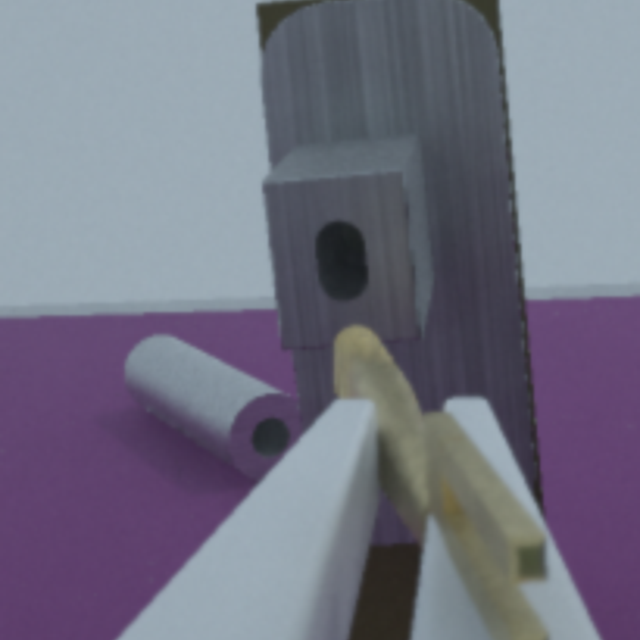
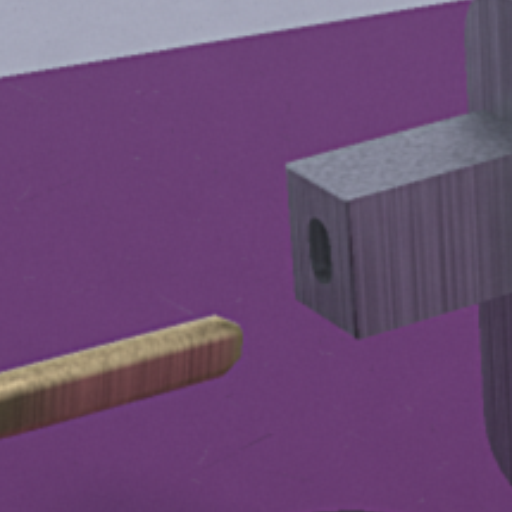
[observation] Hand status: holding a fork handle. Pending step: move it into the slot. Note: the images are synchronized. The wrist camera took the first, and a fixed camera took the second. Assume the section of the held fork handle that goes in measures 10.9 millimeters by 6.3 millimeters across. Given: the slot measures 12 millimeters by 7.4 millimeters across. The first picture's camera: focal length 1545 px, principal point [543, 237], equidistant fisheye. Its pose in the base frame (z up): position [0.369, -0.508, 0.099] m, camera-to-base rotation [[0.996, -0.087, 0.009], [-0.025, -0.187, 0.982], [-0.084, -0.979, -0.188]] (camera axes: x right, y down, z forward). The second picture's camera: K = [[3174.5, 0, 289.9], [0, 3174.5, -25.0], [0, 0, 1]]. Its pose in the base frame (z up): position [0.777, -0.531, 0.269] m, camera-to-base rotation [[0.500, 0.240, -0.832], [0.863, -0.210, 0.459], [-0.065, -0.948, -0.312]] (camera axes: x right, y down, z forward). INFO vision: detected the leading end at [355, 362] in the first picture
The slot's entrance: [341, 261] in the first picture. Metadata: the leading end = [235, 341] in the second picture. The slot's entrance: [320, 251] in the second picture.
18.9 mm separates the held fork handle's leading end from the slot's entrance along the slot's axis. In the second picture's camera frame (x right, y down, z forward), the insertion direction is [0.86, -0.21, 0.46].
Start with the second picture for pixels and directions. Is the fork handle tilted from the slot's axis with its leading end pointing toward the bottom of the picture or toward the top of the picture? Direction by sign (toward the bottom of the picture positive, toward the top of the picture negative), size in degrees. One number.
1

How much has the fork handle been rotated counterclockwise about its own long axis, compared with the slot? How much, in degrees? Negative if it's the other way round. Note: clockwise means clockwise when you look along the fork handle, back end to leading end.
-4

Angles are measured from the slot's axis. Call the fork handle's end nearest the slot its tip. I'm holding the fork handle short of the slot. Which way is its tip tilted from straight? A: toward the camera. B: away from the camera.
B

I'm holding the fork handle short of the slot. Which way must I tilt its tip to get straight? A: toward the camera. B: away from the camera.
A
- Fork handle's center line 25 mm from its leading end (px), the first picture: [370, 391]
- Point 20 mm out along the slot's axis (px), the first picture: [326, 291]
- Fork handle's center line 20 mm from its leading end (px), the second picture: [140, 367]
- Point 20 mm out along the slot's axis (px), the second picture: [217, 281]
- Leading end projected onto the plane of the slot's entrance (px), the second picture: [331, 312]
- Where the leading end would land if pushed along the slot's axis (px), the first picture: [367, 328]
